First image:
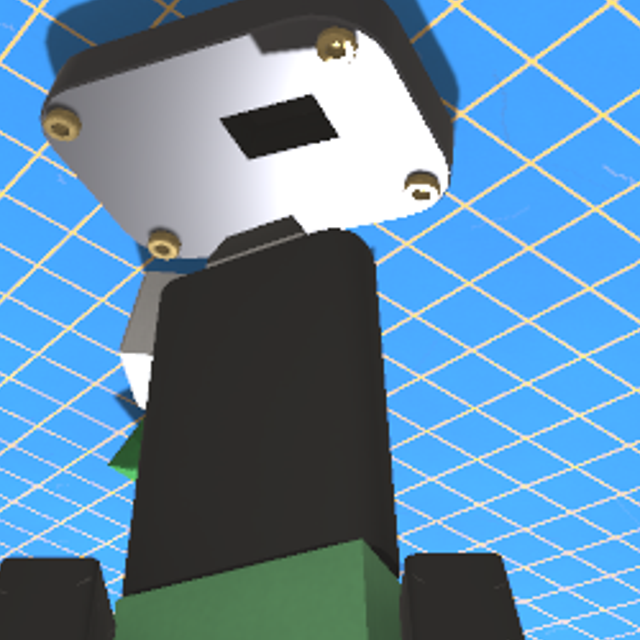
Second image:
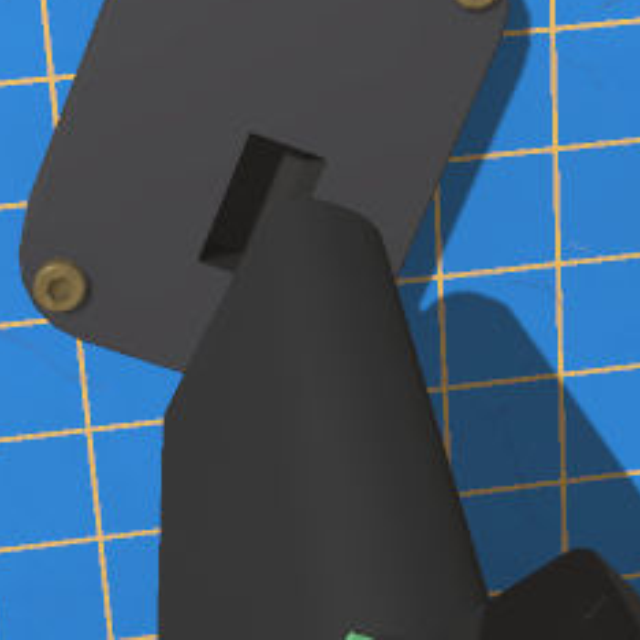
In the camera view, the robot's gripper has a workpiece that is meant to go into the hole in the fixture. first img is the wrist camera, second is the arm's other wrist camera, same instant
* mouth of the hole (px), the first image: (279, 128)
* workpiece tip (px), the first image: (267, 238)
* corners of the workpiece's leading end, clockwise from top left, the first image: (225, 237), (292, 214), (309, 239), (243, 260)
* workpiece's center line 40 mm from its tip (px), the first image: (259, 546)
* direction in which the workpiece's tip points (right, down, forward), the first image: [-0.01, -0.63, 0.77]
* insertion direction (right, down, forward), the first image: [0.15, -0.68, 0.72]
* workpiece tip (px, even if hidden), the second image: (264, 289)
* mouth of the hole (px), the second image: (262, 210)
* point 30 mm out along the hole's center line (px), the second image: (318, 363)
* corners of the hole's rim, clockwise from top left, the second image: (250, 131), (327, 159), (274, 287), (197, 261)
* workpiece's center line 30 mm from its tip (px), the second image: (297, 585)
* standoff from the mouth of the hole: 17.9 mm
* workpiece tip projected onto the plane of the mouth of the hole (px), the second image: (239, 209)
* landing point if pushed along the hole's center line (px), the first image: (290, 138)

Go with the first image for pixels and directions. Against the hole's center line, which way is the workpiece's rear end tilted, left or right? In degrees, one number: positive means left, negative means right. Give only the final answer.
-8

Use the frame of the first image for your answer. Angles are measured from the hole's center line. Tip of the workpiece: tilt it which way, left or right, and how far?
8° to the right

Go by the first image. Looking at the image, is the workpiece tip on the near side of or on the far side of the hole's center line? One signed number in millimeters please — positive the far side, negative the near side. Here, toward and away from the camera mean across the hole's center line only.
+1.4

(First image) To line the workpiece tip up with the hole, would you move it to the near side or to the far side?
near side

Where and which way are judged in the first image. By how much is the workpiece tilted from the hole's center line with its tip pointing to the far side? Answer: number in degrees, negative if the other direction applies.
+6

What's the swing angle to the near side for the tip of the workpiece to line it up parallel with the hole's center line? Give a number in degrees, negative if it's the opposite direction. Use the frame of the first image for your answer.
+6

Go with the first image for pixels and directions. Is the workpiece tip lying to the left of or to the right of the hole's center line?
right

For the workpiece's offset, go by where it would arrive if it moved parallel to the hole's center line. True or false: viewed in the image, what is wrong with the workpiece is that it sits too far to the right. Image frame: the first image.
True

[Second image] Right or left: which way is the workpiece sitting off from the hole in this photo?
left

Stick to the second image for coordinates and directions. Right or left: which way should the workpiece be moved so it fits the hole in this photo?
right

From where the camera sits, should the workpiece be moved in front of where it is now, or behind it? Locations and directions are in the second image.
behind

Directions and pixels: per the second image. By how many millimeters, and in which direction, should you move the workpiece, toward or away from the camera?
0.9 mm away from the camera

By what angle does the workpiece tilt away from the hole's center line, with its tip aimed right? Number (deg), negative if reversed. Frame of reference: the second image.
+7

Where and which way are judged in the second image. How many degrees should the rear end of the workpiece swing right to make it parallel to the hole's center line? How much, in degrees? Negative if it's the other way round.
+7
